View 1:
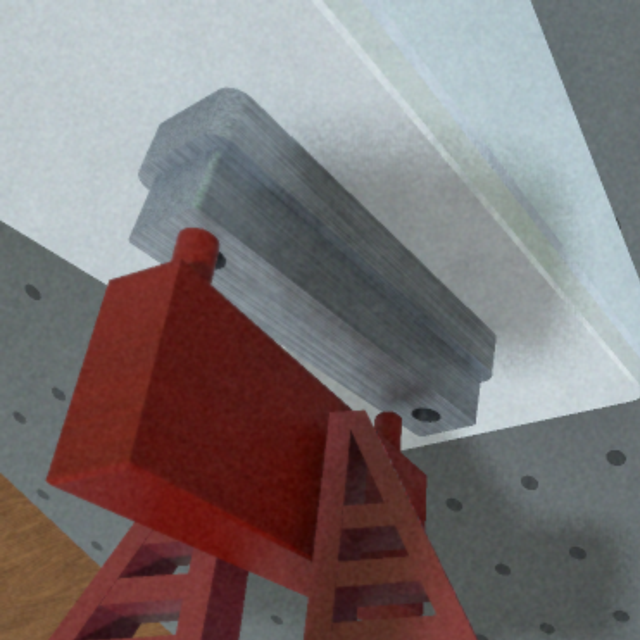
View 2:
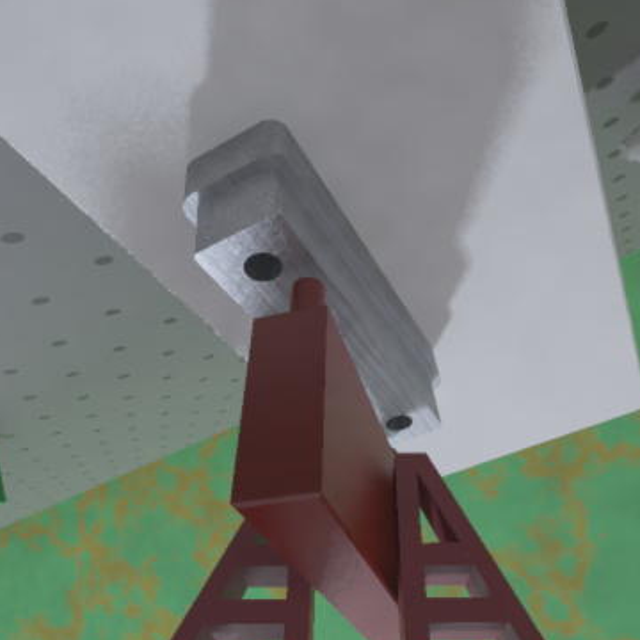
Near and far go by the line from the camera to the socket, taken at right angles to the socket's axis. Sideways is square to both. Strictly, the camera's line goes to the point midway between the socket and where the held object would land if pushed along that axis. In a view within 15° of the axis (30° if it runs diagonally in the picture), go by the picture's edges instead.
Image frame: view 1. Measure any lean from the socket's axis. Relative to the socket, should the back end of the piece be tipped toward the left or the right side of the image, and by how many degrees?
Toward the left side, 5.5 degrees
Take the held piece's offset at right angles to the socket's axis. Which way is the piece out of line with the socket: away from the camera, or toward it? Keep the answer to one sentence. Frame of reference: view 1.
It is out of line toward the camera.
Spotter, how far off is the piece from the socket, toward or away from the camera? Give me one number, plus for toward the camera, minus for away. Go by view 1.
+3 mm
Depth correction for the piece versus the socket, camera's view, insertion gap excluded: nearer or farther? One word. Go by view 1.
farther
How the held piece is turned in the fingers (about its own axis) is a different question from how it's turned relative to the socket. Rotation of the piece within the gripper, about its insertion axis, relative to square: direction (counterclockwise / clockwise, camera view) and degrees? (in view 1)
counterclockwise, 14.9°
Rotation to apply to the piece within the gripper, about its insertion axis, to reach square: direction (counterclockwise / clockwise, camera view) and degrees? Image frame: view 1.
clockwise, 14.9°
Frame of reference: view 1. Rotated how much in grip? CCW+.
+14.9°
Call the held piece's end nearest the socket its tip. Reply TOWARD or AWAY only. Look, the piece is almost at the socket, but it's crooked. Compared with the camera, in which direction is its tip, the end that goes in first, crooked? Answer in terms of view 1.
AWAY
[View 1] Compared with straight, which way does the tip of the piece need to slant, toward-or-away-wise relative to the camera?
Toward the camera
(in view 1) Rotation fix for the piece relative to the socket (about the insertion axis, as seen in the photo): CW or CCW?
CCW
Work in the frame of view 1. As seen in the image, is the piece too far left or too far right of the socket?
Too far left
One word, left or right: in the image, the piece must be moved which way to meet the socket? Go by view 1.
right
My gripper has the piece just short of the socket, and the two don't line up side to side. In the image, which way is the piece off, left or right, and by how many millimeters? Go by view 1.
Left, 3 mm
